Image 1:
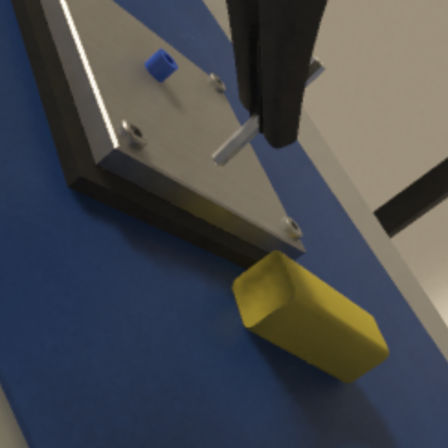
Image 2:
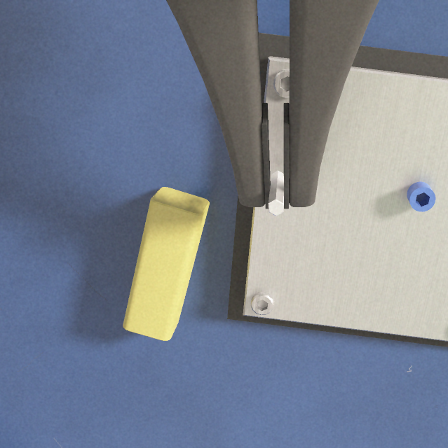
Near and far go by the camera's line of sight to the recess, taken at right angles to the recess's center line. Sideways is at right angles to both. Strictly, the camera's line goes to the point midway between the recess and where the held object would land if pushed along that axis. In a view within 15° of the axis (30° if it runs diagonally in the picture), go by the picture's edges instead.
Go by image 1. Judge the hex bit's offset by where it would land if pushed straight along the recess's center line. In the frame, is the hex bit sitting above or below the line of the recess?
Below
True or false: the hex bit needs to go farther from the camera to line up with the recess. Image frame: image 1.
True
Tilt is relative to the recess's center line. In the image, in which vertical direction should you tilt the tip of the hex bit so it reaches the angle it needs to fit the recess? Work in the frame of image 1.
Up
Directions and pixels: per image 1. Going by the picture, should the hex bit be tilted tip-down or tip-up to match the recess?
tip-up
